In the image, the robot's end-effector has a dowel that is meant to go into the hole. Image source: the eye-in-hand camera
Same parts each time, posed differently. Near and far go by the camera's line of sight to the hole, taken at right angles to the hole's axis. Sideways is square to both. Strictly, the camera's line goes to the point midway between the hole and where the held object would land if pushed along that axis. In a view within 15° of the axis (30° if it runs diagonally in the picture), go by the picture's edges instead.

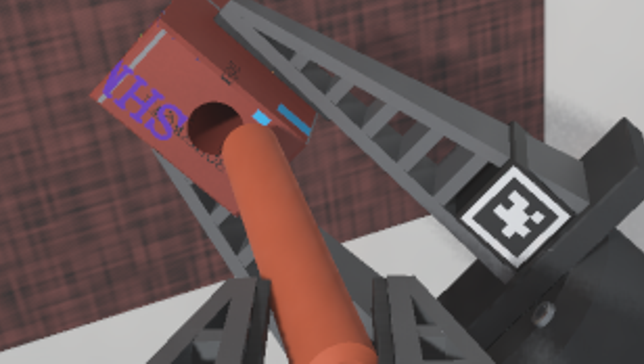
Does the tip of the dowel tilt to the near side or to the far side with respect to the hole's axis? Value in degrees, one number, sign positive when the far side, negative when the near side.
11.6
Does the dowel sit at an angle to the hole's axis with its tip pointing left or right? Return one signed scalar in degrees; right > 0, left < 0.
-17.2
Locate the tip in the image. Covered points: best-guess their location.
[249, 146]
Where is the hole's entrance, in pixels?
[215, 128]

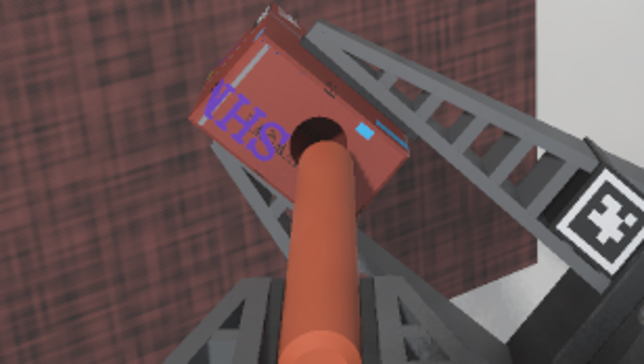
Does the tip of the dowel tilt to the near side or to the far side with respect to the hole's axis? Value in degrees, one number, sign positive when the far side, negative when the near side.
-0.7
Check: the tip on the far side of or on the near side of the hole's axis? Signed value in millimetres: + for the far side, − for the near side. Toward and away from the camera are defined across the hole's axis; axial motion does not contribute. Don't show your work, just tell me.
2.8
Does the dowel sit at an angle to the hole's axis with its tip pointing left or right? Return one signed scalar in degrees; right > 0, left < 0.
0.0
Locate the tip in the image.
[325, 165]
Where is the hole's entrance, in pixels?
[318, 145]

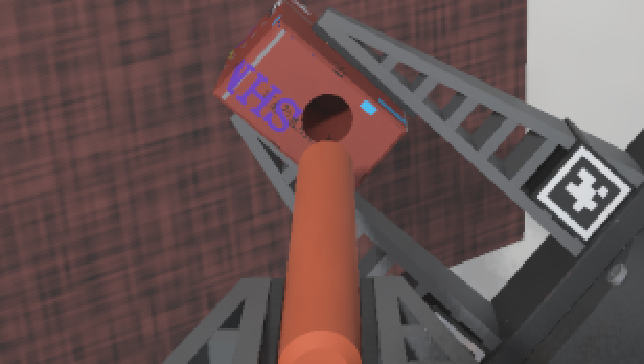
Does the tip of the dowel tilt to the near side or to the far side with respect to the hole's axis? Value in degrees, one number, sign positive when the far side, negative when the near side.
0.0
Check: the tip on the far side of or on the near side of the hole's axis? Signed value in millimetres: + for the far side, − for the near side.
0.0
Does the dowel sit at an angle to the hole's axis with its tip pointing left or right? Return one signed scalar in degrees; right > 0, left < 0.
0.0
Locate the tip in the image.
[325, 165]
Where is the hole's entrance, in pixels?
[327, 119]
